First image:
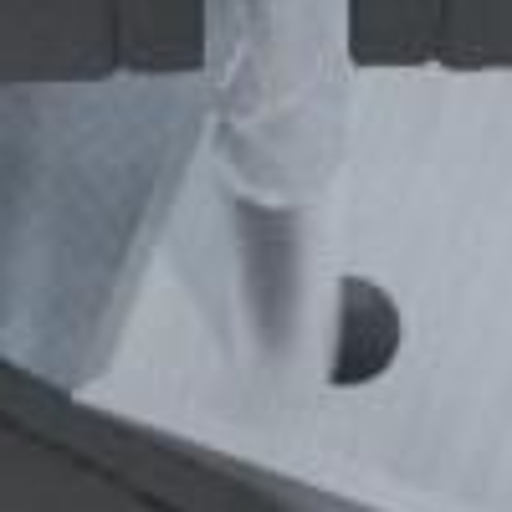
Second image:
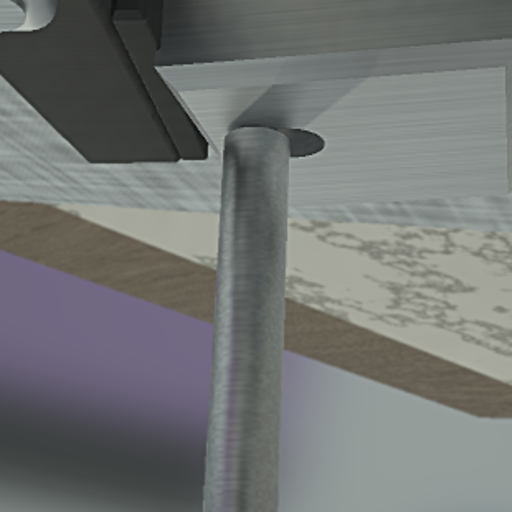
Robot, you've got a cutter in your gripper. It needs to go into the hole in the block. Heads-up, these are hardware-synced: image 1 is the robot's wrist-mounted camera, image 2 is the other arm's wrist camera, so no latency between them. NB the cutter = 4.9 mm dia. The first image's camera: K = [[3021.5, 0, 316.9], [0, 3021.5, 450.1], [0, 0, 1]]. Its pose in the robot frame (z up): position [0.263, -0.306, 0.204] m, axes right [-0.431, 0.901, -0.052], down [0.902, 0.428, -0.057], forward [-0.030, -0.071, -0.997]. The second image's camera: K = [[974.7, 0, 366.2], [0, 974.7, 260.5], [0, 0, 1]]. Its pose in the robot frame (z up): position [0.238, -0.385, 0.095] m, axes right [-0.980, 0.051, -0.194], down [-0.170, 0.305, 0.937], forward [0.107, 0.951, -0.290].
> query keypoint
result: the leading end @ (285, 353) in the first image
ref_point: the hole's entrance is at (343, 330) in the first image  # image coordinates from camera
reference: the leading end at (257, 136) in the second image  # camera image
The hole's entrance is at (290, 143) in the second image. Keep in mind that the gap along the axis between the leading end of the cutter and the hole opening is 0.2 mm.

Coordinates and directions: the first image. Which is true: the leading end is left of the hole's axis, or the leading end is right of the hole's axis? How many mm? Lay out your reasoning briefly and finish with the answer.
Leading end at (285, 353), hole at (343, 330)
Gap along the axis ≈ 0.2 mm
Pushed straight in, it lands at (285, 354)
Its miss has a component of 54.8 px left
Scale that way ≈ 21.84 px/mm
Offset = 54.8 / 21.84 = 2.5 mm
=> 2.5 mm left
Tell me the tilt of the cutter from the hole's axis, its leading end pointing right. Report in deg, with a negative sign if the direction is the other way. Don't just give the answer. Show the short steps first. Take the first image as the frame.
Leading end at (285, 353)
30 mm back along its center line: (278, 122)
If it were straight, that would be at (306, 129)
The difference has a component of 28.8 px left
At about 27.76 px/mm, that's 28.8 / 27.76 = 1.0 mm
Its tail end leans asin(1.0 / 30) = 2° that way, so its leading end points right
=> +2
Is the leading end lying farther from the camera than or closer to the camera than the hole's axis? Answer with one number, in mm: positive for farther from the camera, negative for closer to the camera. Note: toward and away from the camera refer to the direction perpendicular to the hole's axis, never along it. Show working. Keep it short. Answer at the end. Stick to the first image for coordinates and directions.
The first image: leading end at (285, 353), hole at (343, 330)
The second image: leading end at (257, 136), hole at (290, 143)
Let g be the gap along the axis, d the offset away from the first image's camera, and s the offset to the right in the first image
s ≈ -2.5 mm
In the first image it looks -1.5 mm out along the axis: 0.28 g + 0.96 d + 0.03 s = -1.5
In the second image it looks -0.5 mm out along the axis: 0.91 g - 0.18 d + 0.37 s = -0.5
Solving: g = 0.2 mm, d = -1.5 mm
=> -1.5
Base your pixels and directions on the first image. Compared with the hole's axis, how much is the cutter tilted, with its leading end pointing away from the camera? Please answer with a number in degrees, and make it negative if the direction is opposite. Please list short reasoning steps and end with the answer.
Leading end at (285, 353)
30 mm back along its center line: (278, 122)
If it were straight, that would be at (306, 129)
The difference has a component of 3.8 px farther from the camera
At about 26.24 px/mm, that's 3.8 / 26.24 = 0.1 mm
Its tail end leans asin(0.1 / 30) = 0° that way
=> 0
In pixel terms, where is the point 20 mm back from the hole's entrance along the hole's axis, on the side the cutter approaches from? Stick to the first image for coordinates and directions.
(366, 190)
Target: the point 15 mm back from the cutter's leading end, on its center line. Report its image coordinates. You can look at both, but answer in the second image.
(248, 329)
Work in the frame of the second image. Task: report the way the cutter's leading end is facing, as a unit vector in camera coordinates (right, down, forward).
[0.00, -0.94, 0.34]
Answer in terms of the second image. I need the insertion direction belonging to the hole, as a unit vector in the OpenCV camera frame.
[-0.01, -0.95, 0.31]
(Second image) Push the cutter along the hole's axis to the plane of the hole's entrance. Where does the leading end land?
(257, 133)
